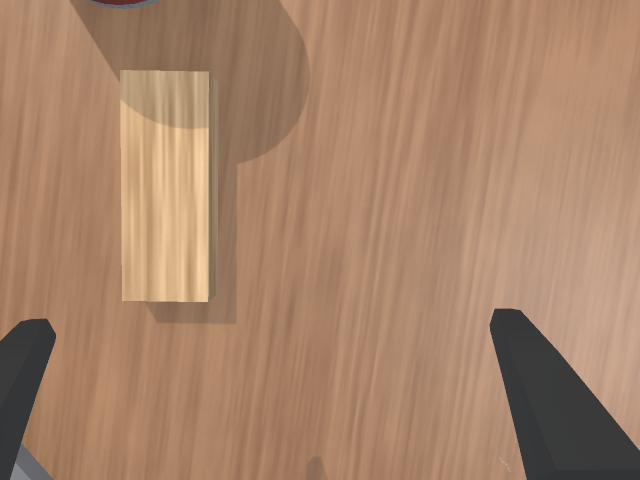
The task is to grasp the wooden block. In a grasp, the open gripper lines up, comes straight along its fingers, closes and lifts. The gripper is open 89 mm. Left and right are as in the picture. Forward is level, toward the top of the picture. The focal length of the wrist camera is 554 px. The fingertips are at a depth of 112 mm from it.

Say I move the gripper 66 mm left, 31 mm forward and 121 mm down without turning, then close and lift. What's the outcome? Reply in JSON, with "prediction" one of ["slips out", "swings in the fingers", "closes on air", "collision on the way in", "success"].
{"prediction": "success"}

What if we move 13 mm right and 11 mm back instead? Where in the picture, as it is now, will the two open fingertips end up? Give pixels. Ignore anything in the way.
[118, 381] and [556, 371]

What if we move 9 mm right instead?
[95, 326] and [535, 316]

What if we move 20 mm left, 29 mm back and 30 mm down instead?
[34, 409] and [375, 401]
